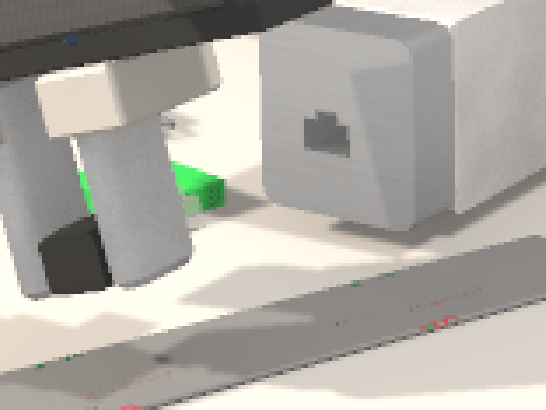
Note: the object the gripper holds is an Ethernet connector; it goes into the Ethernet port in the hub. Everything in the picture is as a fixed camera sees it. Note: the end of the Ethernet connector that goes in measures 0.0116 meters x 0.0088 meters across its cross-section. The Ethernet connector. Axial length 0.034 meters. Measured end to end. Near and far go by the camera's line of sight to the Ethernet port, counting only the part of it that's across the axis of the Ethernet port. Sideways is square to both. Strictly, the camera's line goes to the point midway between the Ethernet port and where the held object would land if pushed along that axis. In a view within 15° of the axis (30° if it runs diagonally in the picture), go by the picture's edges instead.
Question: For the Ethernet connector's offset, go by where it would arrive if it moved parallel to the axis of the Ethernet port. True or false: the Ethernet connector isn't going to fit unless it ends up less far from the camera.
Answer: False

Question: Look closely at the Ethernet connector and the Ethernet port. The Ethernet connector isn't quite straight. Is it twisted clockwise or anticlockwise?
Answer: anticlockwise

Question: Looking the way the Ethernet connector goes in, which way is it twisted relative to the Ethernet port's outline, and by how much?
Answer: Counterclockwise, 17°

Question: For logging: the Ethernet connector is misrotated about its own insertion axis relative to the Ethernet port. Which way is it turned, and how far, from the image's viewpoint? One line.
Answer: counterclockwise 17 degrees
